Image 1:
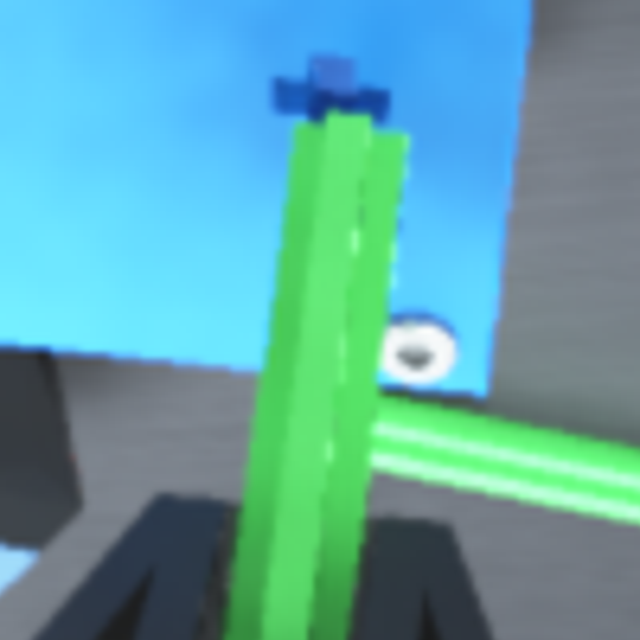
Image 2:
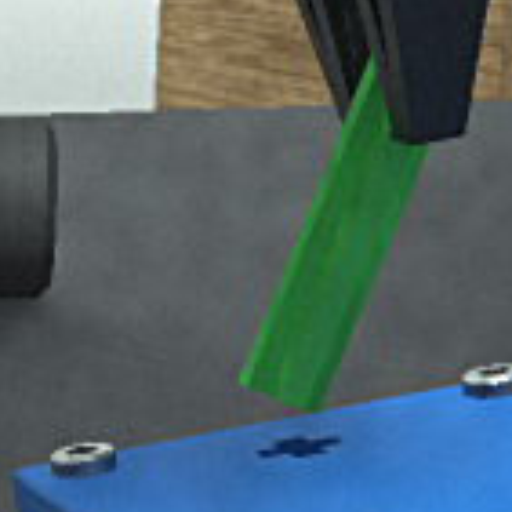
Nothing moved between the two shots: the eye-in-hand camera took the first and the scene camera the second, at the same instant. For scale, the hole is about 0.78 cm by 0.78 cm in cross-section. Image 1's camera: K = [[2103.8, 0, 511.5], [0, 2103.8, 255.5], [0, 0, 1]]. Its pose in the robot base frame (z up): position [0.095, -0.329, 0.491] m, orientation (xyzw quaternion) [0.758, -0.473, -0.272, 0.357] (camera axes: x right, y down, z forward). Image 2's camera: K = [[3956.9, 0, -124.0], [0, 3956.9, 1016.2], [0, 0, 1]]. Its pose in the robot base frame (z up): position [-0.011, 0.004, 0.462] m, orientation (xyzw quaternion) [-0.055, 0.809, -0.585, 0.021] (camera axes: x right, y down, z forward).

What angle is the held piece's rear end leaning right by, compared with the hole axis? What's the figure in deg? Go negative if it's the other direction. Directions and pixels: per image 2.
29
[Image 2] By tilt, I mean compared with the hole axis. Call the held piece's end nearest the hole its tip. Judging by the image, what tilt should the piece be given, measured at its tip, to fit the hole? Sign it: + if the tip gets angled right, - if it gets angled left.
29°
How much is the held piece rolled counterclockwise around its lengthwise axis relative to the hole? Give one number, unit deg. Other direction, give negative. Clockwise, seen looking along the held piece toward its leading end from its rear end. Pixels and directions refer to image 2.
0
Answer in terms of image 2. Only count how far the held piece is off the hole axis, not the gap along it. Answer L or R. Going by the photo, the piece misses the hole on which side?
L
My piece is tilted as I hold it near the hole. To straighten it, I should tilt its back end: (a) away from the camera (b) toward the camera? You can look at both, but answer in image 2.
b
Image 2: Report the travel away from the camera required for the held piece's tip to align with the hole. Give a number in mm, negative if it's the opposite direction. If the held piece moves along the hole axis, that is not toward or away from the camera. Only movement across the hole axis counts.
-1
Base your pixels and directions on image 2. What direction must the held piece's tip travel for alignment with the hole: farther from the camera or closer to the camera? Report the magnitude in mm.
1 mm closer
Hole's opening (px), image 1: (330, 101)
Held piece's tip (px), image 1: (351, 134)
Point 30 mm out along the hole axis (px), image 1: (264, 436)
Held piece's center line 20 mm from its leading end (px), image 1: (314, 435)
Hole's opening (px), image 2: (299, 447)
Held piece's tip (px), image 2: (277, 399)
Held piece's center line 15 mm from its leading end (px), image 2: (342, 241)
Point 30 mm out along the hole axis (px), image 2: (264, 113)
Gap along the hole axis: 4 mm
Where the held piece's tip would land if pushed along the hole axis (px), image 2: (282, 445)
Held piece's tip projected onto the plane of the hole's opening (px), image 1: (359, 92)
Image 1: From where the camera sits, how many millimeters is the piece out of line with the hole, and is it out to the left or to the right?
2 mm, to the right
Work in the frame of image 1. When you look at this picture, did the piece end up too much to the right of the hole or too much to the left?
right
